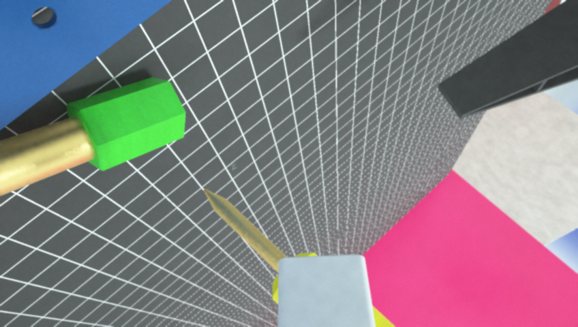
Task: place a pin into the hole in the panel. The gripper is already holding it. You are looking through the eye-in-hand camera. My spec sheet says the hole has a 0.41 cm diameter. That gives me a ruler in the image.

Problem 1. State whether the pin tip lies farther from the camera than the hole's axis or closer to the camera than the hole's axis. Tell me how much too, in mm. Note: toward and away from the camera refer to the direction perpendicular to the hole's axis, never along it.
Farther, 34.9 mm
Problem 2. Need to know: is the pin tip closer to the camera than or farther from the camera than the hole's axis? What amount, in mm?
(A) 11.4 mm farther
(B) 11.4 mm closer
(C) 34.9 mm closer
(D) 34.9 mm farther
D
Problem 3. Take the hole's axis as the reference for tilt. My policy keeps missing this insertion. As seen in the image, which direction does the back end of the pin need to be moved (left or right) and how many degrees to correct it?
Left, 5 degrees
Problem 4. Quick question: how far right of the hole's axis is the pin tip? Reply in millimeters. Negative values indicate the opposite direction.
2.1
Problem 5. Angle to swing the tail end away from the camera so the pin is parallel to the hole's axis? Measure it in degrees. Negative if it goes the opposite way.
-1
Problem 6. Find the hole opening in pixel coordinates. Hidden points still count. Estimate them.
[45, 18]
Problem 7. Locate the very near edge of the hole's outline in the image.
[37, 10]
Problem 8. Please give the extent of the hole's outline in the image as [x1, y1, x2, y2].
[32, 7, 57, 29]
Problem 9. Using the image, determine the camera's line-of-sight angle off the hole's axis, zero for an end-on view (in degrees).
36°
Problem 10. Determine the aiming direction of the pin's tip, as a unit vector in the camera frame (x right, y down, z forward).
[-0.72, -0.61, 0.34]
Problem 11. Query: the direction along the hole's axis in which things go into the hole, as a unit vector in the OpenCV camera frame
[-0.65, -0.66, 0.37]
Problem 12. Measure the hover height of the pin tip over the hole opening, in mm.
27.5 mm
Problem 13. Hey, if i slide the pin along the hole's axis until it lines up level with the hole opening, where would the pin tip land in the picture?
[140, 114]
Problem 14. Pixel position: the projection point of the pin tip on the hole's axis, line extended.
[126, 116]
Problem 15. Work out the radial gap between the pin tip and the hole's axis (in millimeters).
35.0 mm
